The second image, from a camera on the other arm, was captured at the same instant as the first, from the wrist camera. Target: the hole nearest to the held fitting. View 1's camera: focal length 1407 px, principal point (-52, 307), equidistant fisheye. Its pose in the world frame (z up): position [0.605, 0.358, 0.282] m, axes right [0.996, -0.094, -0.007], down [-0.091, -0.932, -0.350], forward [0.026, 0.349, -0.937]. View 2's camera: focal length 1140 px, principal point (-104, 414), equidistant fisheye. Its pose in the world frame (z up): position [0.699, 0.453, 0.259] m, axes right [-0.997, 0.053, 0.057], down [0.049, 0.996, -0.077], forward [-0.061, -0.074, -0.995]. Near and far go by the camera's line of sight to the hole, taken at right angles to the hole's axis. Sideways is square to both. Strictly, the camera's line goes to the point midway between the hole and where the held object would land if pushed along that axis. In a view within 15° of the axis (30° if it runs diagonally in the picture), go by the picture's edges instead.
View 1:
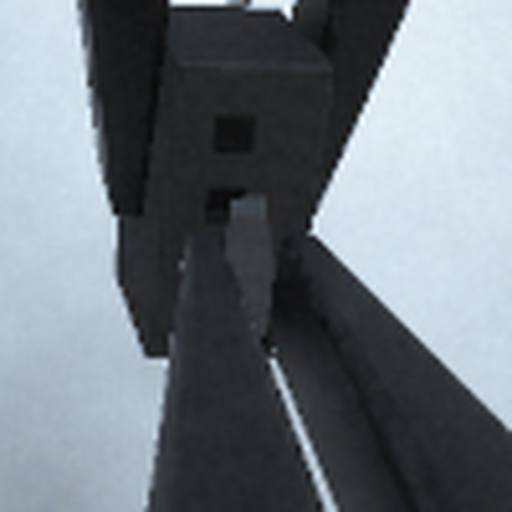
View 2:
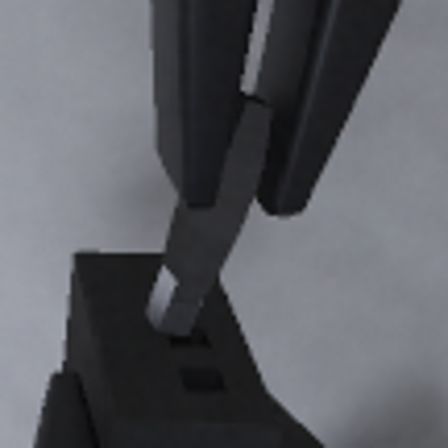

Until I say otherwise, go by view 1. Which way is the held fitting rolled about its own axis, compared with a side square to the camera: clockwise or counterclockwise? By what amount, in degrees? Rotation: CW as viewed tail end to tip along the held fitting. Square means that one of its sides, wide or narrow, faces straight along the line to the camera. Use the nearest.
Unclear from this view: somewhere between 20° clockwise and 18° counterclockwise. I'd look again from closer, or from another side.

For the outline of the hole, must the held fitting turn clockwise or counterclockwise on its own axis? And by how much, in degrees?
Can't tell exactly from this view: probably between 22° clockwise and 12° counterclockwise. A closer look or another angle would help.

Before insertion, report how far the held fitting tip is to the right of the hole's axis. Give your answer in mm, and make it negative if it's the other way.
2.2

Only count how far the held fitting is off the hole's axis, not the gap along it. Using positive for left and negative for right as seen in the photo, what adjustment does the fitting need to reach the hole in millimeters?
+2.2 mm

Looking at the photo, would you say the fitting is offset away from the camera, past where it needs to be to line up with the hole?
Yes

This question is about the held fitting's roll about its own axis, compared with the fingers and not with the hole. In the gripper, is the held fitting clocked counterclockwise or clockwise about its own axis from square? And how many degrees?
Hard to tell from this view: somewhere between 9° clockwise and 24° counterclockwise. A closer look or another angle would help.

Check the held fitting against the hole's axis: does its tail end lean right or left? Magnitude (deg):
14° left

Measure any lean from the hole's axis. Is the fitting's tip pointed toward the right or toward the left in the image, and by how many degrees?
Toward the right, 14°
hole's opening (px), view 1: (225, 205)
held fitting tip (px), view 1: (248, 213)
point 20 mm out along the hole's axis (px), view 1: (263, 272)
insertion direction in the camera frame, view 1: [-0.07, -0.48, 0.88]
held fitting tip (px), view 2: (166, 325)
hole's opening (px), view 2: (187, 335)
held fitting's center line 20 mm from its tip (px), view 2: (216, 194)
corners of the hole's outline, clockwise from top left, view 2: (164, 324), (202, 325), (211, 347), (171, 346)
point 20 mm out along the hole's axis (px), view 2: (207, 205)
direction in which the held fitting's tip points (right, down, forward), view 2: [-0.24, 0.83, 0.51]
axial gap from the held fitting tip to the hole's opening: 1.2 mm
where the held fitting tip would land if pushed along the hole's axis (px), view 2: (164, 333)
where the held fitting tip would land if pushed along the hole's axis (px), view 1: (246, 209)

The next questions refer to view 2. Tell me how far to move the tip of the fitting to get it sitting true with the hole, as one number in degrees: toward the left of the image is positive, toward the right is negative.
-12°
